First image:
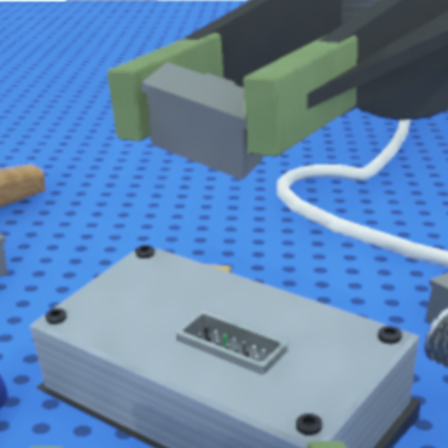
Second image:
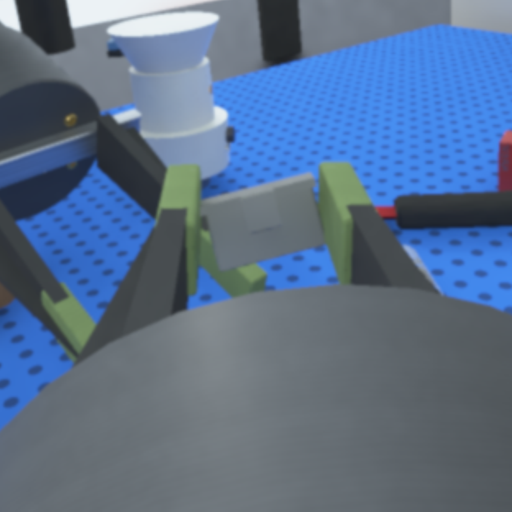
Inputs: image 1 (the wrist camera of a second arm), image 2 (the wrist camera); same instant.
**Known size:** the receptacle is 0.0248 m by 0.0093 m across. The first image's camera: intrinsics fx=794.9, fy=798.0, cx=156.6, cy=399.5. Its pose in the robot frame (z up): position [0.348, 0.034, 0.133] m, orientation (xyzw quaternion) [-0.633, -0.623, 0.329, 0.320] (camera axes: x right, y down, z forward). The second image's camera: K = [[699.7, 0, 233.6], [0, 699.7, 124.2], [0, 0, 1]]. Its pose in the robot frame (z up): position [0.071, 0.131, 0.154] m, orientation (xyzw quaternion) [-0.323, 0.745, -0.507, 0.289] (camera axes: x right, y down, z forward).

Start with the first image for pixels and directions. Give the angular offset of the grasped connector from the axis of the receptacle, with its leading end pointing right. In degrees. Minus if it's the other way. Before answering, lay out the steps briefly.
Leading end at (205, 152)
10 mm back along its center line: (205, 111)
If it were straight, that would be at (203, 106)
The difference has a component of 2.5 px right
At about 4.85 px/mm, that's 2.5 / 4.85 = 0.5 mm
Its tail end leans asin(0.5 / 10) = 3° that way, so its leading end points left
=> -3

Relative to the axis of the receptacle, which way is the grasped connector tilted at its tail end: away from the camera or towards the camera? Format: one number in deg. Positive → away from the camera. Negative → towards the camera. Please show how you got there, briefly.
Leading end at (205, 152)
10 mm back along its center line: (205, 111)
If it were straight, that would be at (203, 106)
The difference has a component of 3.7 px towards the camera
At about 1.88 px/mm, that's 3.7 / 1.88 = 2.0 mm
Its tail end leans asin(2.0 / 10) = 12° that way, so its leading end points away from the camera
=> -12

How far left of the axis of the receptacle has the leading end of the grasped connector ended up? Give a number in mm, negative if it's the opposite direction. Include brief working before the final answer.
Leading end at (205, 152), receptacle at (230, 337)
Gap along the axis ≈ 48.9 mm
Pushed straight in, it lands at (217, 334)
Its miss has a component of 13.4 px left
Scale that way ≈ 3.93 px/mm
Offset = 13.4 / 3.93 = 3.4 mm
=> 3.4

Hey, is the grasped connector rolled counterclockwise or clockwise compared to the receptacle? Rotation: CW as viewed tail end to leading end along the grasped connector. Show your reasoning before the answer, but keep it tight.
Across its leading end, its midline runs from (160, 135) to (253, 171)
Matched to the receptacle, that would run from (162, 134) to (252, 172)
So it's rolled about 2° counterclockwise
=> counterclockwise

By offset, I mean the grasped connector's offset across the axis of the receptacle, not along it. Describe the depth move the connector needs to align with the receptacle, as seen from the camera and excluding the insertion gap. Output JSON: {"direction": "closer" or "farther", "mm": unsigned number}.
{"direction": "closer", "mm": 1.3}
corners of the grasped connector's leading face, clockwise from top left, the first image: (149, 145), (171, 125), (264, 160), (242, 181)
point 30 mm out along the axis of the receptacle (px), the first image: (225, 232)
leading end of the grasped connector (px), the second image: (272, 253)
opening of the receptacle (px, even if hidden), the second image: (276, 455)
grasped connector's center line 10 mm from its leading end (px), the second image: (261, 210)
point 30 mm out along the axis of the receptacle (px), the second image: (264, 336)
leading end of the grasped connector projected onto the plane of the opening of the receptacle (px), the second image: (291, 451)
